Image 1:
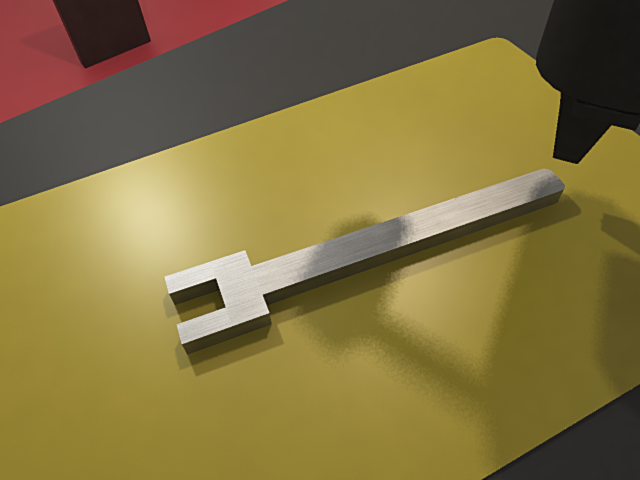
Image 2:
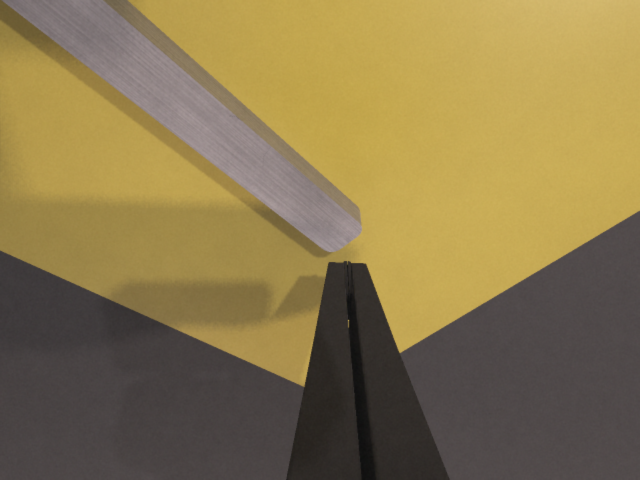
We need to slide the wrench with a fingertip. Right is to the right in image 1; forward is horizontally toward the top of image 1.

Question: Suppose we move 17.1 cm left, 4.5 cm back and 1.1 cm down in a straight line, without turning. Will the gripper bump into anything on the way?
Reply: No
